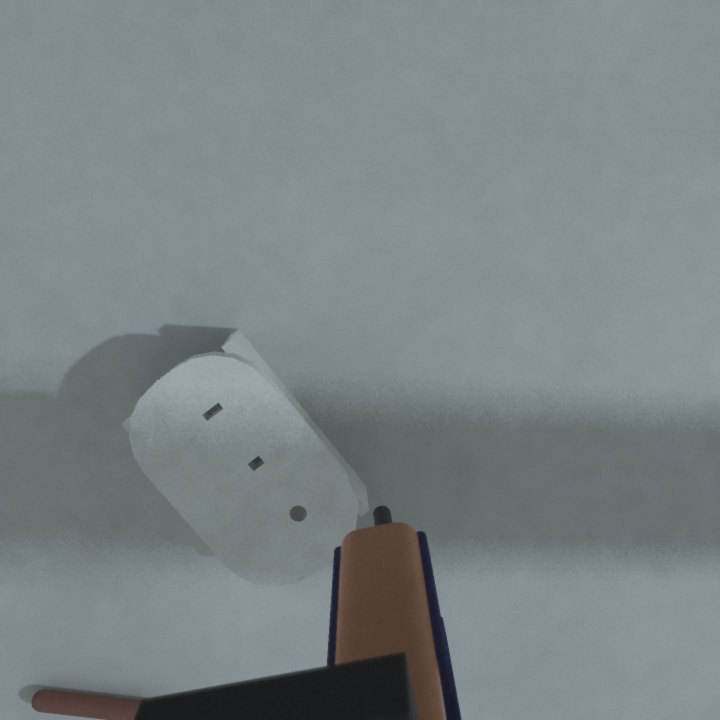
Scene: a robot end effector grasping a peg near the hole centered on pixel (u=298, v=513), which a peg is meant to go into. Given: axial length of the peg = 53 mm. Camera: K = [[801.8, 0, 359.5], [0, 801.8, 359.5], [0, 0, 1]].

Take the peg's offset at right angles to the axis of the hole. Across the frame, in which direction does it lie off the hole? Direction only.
right

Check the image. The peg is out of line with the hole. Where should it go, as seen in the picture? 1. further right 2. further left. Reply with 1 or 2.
2

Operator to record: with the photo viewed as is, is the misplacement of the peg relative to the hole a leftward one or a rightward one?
Rightward

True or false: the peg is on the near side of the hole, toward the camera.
True

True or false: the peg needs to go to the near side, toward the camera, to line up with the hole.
False

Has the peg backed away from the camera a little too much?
No
